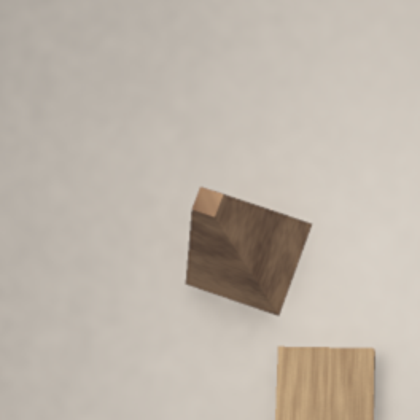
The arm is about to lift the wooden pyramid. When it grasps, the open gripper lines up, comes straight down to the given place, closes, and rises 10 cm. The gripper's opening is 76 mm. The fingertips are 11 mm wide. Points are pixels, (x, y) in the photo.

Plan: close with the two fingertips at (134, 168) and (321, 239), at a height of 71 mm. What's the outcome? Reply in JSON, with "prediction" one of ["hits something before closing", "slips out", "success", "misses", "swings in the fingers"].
{"prediction": "success"}
